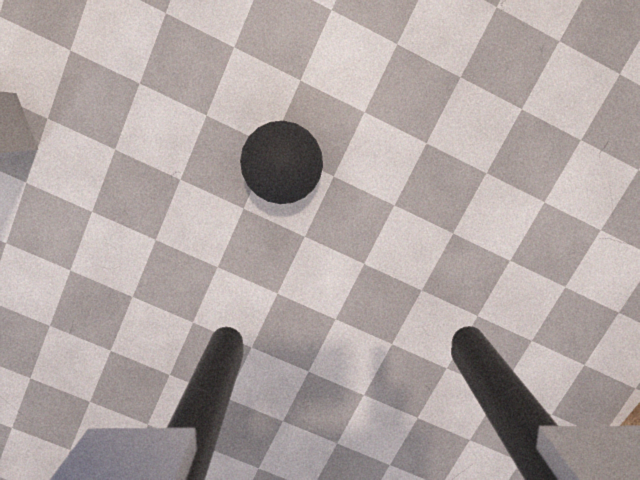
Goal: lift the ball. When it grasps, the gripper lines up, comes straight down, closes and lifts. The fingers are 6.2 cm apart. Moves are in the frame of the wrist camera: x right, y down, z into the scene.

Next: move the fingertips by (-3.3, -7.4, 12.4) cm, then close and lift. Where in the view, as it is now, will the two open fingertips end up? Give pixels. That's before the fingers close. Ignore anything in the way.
(220, 164) and (330, 164)

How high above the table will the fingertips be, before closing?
2.7 cm

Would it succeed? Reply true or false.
true
